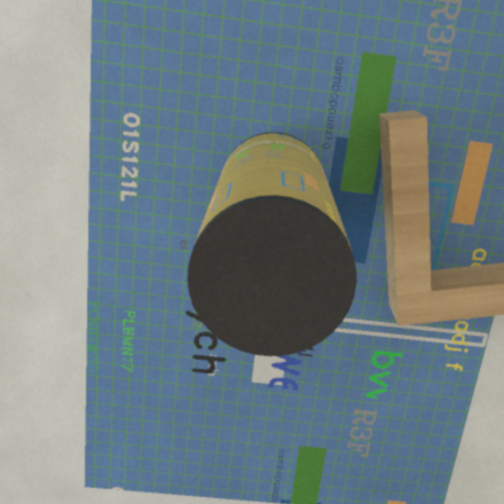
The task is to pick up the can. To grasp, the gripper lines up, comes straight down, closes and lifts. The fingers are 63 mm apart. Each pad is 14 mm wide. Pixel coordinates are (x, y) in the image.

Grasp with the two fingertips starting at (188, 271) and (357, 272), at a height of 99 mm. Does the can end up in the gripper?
Yes
